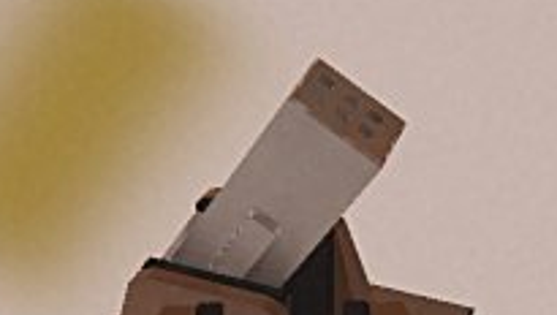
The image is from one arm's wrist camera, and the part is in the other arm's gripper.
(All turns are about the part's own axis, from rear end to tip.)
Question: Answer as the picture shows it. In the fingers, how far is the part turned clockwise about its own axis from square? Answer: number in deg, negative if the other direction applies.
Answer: -3
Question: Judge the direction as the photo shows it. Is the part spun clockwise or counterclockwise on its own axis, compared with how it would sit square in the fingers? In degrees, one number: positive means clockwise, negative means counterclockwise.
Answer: -3
